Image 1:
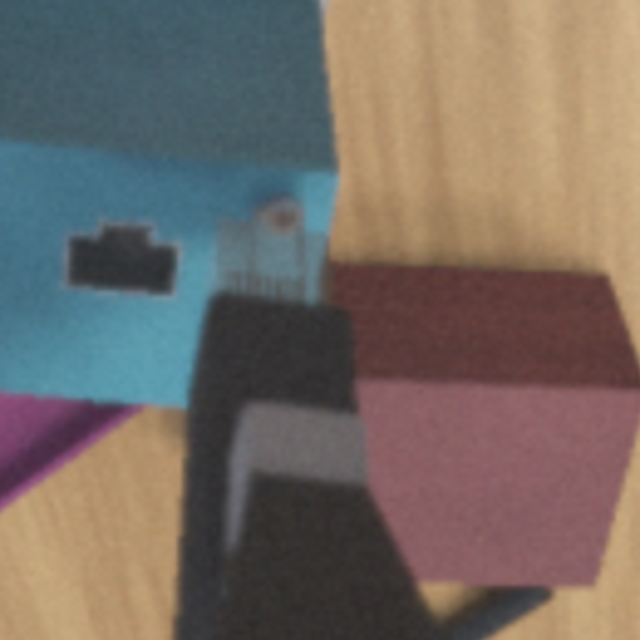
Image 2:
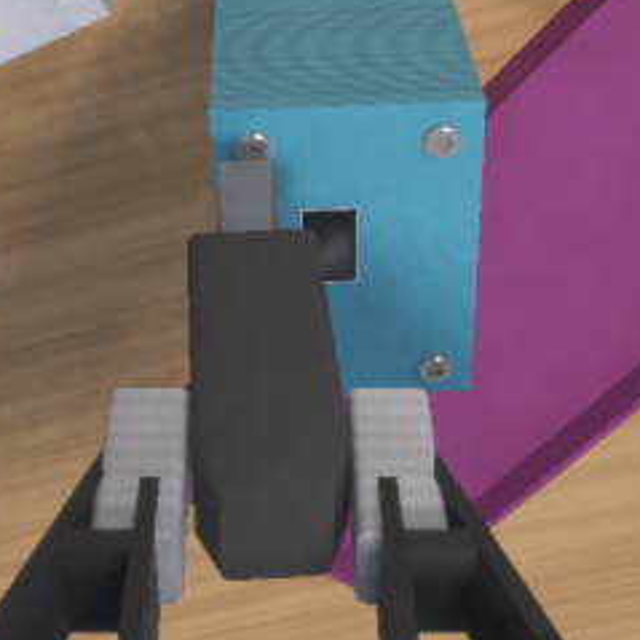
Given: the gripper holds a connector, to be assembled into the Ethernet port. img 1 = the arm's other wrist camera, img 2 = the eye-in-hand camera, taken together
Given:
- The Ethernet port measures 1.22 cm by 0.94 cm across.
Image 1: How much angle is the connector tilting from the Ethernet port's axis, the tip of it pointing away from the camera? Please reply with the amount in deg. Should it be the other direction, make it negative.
-3

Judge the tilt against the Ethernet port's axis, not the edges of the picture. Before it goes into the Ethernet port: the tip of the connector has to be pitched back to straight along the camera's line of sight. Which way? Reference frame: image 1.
Away from the lens
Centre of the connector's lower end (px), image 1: [268, 248]
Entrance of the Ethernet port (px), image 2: [329, 246]

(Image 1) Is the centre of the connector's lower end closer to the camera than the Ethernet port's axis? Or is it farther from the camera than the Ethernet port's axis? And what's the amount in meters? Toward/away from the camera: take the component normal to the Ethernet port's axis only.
Closer, 0.010 m
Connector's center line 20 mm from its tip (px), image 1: [268, 388]
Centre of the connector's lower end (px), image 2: [245, 197]
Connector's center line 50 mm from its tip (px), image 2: [275, 531]
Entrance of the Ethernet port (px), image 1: [122, 266]
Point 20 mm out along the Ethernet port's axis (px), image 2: [338, 348]
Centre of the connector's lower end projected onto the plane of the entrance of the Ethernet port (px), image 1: [266, 200]
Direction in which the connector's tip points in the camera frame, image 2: [-0.07, -0.49, 0.87]
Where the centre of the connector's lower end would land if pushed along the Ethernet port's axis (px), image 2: [245, 158]
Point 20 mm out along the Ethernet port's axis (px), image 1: [109, 389]

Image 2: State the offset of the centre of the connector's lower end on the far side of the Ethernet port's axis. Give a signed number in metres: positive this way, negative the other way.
-0.015

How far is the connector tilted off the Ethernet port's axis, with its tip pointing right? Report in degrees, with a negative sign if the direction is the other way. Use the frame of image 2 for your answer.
-3
